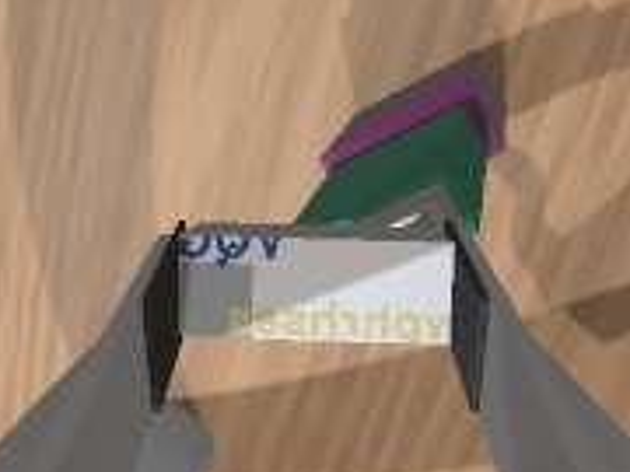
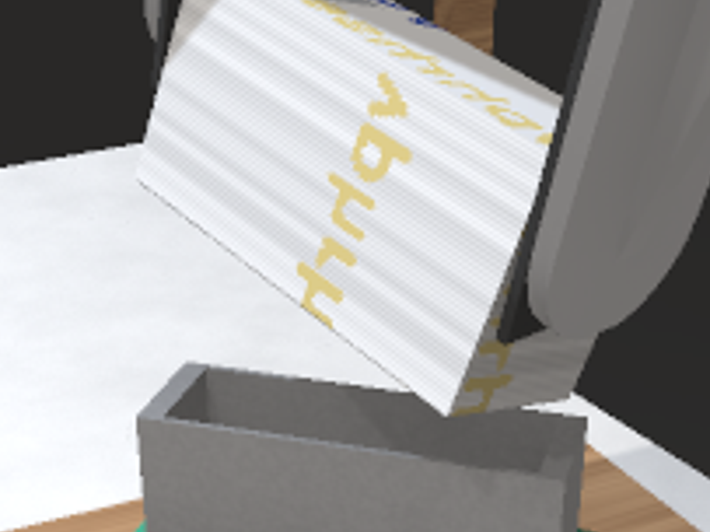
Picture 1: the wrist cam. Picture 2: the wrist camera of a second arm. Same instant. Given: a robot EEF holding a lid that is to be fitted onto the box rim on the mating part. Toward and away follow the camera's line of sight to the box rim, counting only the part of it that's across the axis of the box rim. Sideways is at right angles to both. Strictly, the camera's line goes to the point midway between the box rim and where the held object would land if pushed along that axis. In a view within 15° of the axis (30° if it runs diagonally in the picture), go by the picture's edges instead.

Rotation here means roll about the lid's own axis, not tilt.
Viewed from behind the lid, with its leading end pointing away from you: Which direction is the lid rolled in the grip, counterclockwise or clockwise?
clockwise
